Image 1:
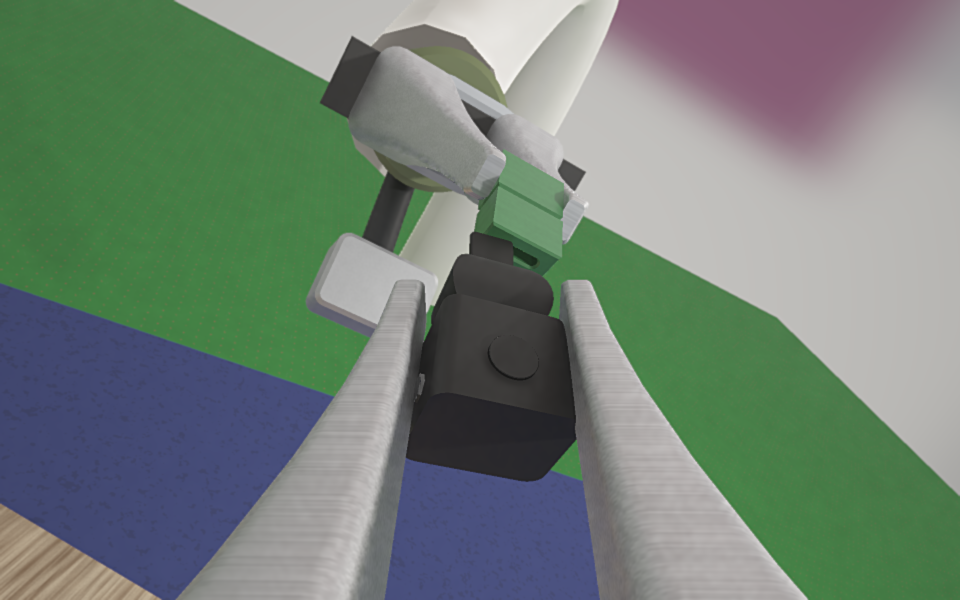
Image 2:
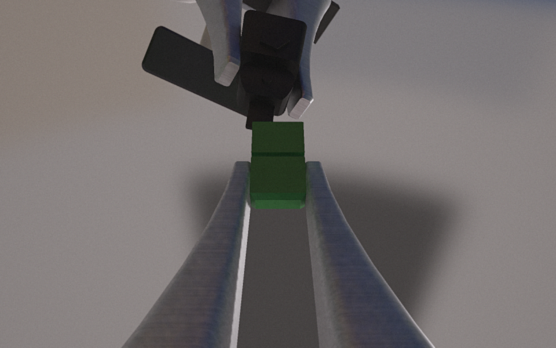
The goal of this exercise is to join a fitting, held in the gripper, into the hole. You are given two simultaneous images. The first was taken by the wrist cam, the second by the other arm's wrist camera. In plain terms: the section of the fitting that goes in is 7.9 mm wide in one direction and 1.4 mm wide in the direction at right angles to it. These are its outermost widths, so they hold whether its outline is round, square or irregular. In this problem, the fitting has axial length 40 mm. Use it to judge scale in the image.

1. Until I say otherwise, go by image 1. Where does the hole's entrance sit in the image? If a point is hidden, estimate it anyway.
[515, 254]

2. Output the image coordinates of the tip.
[491, 238]

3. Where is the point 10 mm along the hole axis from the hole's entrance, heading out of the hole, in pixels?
[512, 294]

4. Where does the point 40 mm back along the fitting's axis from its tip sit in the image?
[490, 440]

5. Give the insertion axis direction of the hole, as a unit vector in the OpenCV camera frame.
[0.10, -0.71, 0.70]

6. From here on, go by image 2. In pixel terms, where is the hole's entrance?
[278, 129]

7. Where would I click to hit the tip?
[258, 129]

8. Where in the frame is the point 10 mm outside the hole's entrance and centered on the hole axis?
[278, 102]

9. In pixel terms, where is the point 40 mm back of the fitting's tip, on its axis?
[272, 37]

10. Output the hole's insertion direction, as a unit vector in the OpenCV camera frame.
[0.00, 0.86, -0.51]

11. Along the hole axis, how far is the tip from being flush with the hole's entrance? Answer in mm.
0.5 mm

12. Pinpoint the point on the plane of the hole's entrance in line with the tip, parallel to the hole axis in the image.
[258, 131]

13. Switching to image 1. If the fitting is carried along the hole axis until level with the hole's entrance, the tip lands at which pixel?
[491, 237]

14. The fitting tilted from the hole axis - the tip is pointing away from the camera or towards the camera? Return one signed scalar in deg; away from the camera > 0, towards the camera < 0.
-2

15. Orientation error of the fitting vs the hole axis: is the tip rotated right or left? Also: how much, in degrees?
Left, 5°

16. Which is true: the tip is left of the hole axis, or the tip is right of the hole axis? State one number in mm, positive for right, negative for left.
-4.6

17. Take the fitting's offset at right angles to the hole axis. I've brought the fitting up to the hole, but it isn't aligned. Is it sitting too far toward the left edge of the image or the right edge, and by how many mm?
The left edge, 4.6 mm

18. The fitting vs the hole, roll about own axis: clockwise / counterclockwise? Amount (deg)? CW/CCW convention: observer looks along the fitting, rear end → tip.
Counterclockwise, 11°

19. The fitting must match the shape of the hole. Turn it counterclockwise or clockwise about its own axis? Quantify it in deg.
Clockwise, 11°

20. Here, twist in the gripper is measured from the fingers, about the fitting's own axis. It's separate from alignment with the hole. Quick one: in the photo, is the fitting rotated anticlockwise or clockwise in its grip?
It's rotated clockwise in its grip.

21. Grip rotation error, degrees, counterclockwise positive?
-20°

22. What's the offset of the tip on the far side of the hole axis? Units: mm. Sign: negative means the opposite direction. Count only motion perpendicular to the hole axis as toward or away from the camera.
-3.4
